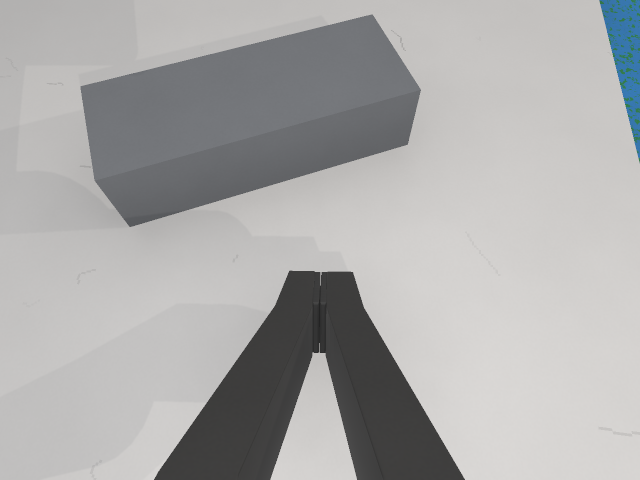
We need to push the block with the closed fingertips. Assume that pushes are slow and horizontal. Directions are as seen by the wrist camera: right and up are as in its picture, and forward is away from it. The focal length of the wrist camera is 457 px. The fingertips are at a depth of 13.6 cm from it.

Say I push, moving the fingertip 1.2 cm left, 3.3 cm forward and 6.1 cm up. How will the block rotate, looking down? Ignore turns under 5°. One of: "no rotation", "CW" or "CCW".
CCW

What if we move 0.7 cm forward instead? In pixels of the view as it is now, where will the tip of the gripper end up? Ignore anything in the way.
(320, 292)
